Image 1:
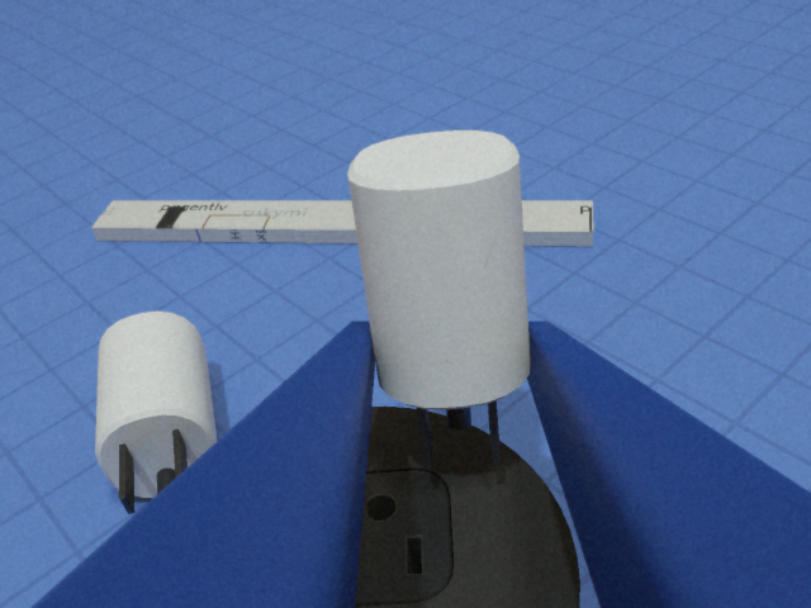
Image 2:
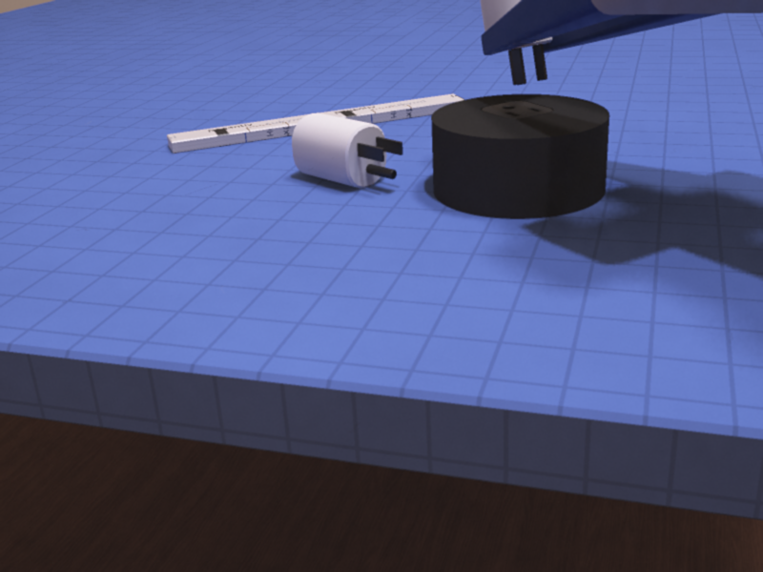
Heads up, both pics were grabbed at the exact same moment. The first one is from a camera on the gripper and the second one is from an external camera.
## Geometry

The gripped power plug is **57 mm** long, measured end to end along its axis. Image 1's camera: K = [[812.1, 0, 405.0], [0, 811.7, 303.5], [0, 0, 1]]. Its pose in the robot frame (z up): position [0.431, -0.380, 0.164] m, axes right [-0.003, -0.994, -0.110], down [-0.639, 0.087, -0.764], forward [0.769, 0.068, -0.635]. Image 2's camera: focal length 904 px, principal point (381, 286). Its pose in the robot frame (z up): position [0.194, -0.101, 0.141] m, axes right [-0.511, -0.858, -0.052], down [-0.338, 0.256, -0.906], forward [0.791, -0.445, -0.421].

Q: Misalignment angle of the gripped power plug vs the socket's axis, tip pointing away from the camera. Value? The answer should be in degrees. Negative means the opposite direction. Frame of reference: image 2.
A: -11.1
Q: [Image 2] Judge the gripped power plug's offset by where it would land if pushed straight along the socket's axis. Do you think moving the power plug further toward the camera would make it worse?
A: No
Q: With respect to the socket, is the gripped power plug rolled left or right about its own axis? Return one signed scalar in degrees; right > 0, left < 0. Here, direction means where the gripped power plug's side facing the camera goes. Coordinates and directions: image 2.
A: 0.0
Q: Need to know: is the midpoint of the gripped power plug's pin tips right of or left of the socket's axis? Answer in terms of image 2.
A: right
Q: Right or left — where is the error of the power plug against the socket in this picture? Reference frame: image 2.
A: Right
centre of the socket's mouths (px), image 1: (379, 532)
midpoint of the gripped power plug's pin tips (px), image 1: (461, 441)
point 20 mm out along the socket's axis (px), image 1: (364, 464)
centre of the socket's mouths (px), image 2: (516, 109)
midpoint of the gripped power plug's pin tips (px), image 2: (525, 83)
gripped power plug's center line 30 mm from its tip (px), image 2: (516, 19)
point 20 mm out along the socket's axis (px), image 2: (517, 66)
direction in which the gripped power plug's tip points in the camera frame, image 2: [0.18, 0.96, 0.21]
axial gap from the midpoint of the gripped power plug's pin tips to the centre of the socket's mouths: 7.2 mm
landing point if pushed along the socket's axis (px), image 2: (525, 98)
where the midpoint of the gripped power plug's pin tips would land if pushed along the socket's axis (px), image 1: (463, 465)
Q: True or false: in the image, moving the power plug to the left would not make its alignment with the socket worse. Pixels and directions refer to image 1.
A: True
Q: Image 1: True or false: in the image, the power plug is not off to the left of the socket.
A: True
